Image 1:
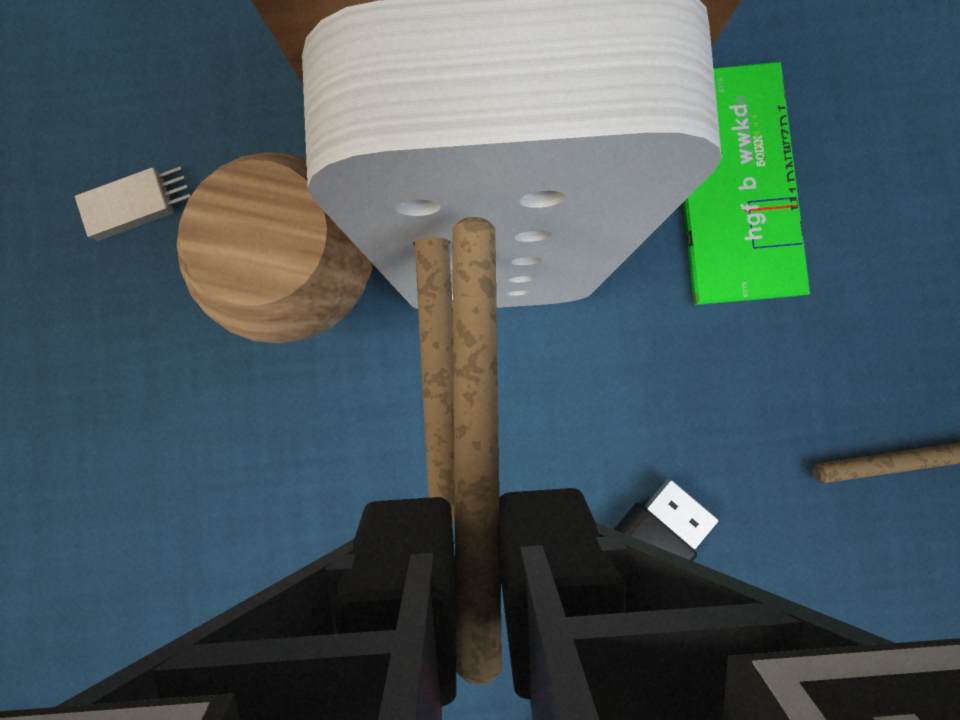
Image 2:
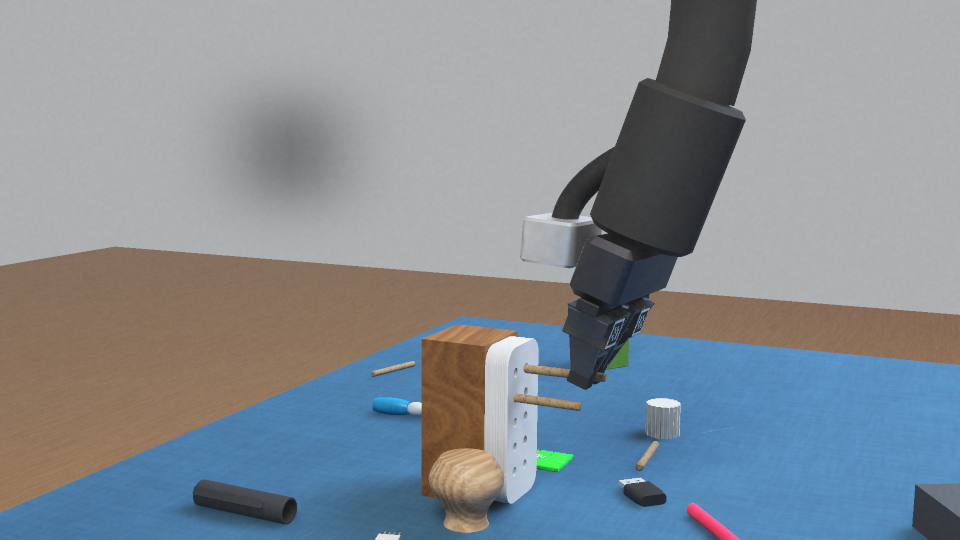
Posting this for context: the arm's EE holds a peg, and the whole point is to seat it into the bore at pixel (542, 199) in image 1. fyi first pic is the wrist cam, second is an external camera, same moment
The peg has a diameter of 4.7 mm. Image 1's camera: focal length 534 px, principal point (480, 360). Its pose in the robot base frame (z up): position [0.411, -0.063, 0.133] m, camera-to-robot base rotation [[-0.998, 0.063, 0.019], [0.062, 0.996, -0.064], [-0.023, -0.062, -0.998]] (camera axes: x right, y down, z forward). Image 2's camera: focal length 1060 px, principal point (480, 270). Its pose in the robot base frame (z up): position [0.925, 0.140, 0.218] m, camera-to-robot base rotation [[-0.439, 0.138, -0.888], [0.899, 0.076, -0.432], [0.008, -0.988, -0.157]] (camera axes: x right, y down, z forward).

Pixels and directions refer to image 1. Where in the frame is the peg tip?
(473, 222)

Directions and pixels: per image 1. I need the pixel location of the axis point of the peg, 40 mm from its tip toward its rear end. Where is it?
(478, 601)

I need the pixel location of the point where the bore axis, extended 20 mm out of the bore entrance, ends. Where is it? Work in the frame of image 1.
(554, 379)

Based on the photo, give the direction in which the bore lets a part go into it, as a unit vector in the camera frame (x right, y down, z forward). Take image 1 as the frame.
[-0.06, -1.00, 0.06]

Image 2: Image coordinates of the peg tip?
(524, 368)

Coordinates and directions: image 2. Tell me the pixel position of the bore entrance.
(526, 366)

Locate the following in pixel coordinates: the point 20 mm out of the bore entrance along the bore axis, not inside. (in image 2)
(560, 371)

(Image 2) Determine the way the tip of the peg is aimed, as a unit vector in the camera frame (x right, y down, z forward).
[-0.88, -0.06, 0.48]

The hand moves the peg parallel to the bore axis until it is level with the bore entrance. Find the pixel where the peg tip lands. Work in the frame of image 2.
(520, 368)

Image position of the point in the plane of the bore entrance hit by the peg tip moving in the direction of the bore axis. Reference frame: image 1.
(472, 200)

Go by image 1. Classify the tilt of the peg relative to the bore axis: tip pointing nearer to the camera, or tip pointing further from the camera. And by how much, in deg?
further, 2°

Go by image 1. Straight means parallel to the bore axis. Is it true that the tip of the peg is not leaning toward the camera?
Yes

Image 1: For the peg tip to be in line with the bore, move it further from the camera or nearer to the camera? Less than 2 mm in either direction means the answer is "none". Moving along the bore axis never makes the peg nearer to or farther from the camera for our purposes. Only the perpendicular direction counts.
none

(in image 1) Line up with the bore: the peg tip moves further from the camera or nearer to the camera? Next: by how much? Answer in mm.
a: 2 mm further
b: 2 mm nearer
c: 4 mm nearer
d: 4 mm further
a

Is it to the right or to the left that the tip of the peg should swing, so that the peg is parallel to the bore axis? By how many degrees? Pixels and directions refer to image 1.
left, 3°

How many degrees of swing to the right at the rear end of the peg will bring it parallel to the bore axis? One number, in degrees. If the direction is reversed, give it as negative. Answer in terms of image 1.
3

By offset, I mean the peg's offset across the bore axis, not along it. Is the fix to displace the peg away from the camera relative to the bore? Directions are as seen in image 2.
Yes

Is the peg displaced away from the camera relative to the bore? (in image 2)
No
